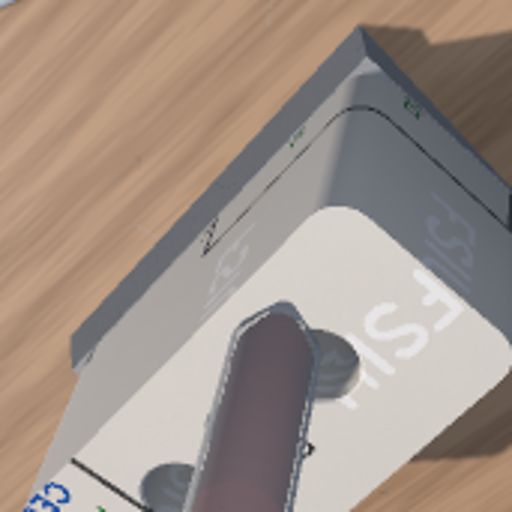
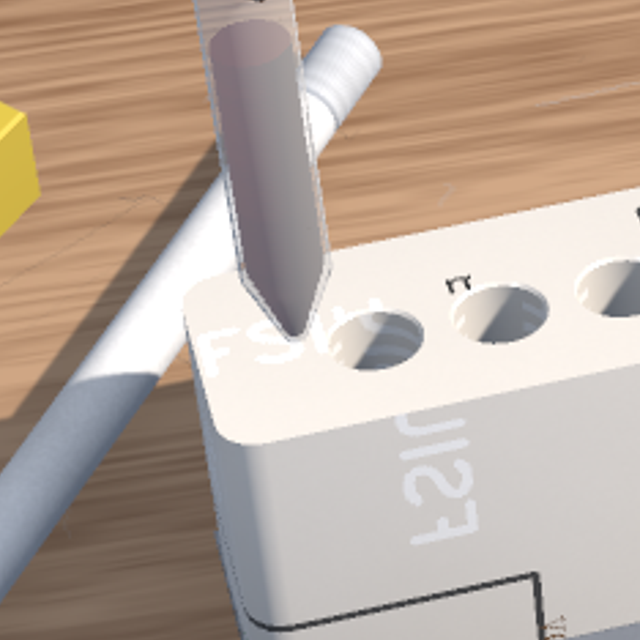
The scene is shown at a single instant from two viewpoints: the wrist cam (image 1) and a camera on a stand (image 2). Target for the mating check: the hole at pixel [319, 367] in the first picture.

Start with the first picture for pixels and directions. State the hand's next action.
Move the held sample tube 5.6 mm right and 14.7 mm to the far side. Then slide it straight in.
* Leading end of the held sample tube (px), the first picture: [285, 310]
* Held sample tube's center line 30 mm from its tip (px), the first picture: [251, 457]
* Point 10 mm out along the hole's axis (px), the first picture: [310, 409]
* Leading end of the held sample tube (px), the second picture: [296, 335]
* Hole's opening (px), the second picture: [374, 338]
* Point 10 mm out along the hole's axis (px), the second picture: [366, 272]
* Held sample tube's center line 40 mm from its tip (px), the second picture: [250, 46]
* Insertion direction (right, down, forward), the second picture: [0.08, 0.79, 0.60]
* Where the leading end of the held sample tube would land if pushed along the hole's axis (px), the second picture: [308, 419]
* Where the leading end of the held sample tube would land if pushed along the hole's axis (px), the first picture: [298, 259]
